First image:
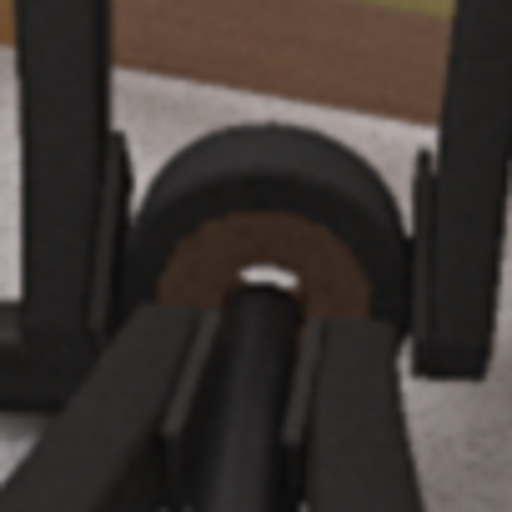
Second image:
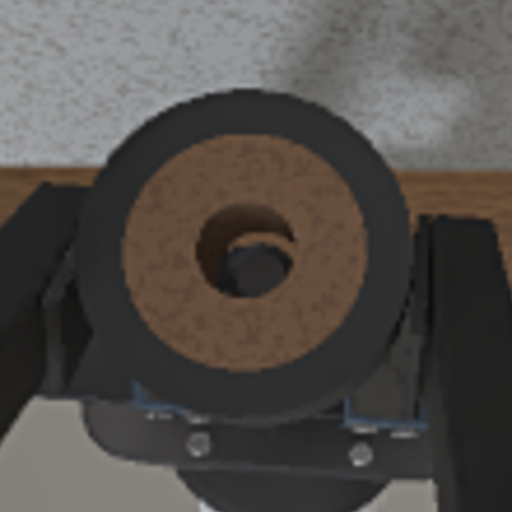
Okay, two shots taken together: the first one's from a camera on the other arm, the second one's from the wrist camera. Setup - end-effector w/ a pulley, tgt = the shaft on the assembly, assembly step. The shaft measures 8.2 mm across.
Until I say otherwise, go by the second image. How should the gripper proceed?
It's lined up and straight, so slide it straight on.
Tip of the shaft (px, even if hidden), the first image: (264, 307)
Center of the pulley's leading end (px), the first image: (265, 307)
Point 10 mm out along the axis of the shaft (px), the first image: (269, 271)
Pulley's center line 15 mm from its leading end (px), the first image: (272, 254)
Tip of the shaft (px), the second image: (260, 276)
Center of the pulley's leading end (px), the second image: (261, 275)
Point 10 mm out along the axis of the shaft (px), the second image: (251, 261)
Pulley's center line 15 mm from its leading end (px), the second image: (246, 251)
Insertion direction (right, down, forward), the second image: [-0.09, 0.17, 0.98]
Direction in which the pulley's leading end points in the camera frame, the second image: [-0.09, 0.17, 0.98]
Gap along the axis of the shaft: 0.0002 m
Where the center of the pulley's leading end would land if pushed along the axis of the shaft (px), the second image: (261, 275)
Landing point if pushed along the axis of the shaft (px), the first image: (265, 308)
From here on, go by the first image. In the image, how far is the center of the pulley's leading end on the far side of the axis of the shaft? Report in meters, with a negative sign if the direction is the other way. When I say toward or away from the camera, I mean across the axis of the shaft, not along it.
0.0001
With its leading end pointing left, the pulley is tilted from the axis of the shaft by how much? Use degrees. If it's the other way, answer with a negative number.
-0.2
